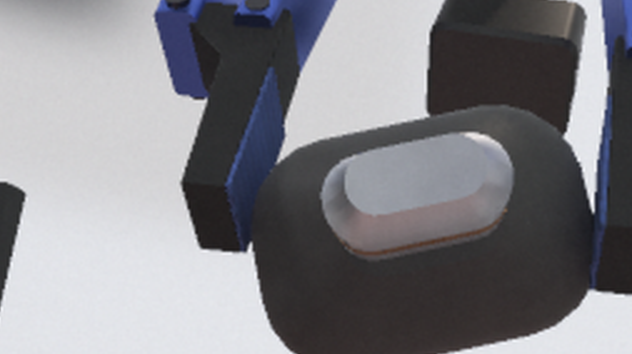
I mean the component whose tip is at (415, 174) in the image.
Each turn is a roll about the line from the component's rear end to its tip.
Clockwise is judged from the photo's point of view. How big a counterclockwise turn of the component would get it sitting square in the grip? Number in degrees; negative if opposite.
-19
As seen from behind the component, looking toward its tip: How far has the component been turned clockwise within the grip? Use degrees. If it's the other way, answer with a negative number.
19
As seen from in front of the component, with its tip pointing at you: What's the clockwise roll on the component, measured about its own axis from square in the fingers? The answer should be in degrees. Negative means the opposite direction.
-19
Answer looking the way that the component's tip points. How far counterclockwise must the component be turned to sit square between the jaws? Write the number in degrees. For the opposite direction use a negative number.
19
